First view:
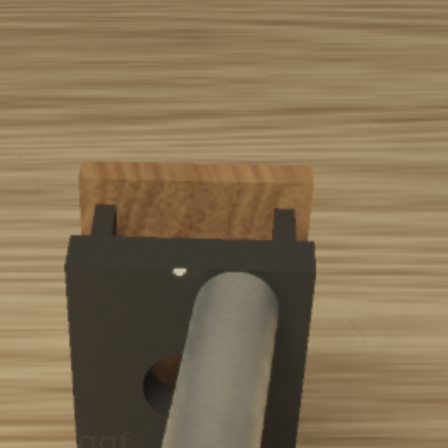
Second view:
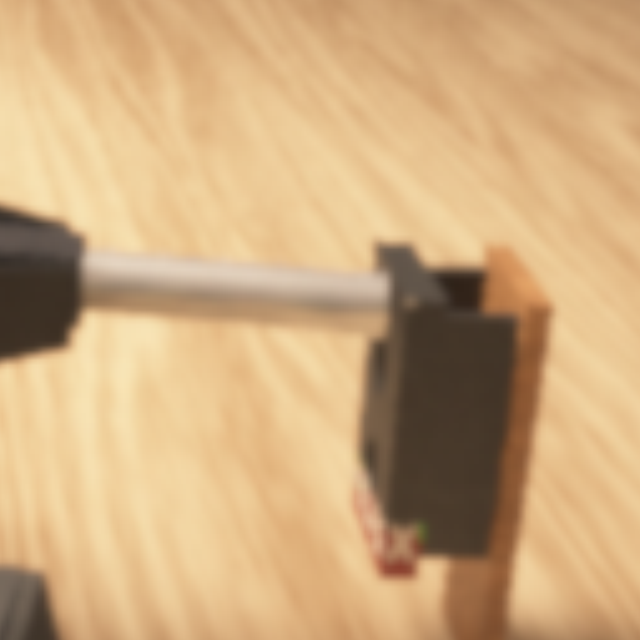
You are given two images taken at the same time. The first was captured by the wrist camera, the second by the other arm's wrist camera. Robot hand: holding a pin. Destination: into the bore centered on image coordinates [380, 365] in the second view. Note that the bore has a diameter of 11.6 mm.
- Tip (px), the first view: (236, 309)
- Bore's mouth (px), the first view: (182, 388)
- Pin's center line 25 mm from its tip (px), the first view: (215, 426)
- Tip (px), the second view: (384, 306)
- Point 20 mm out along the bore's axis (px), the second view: (275, 362)
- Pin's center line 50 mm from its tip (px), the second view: (106, 282)
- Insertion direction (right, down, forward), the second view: [0.97, -0.02, 0.24]
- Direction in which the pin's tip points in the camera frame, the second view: [0.98, 0.04, 0.18]
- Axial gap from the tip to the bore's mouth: 2 mm
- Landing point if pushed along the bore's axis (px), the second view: (393, 306)
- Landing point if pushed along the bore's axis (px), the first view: (236, 302)
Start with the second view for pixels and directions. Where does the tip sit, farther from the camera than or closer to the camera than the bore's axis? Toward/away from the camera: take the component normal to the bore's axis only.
Closer
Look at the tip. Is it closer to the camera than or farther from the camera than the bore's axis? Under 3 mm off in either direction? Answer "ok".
Closer
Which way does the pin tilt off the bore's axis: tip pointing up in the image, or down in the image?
Down
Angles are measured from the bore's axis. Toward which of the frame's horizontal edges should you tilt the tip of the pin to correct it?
Toward the top edge
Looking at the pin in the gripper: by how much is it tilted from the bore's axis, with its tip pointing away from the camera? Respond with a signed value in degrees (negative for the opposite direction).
-5
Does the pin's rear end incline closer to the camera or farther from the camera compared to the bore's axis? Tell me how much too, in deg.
Farther, 5 deg
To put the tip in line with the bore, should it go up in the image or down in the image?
Down
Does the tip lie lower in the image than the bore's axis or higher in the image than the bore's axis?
Higher
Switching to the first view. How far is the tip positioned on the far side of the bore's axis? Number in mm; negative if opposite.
-14
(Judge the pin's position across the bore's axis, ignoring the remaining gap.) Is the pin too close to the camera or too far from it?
Too close
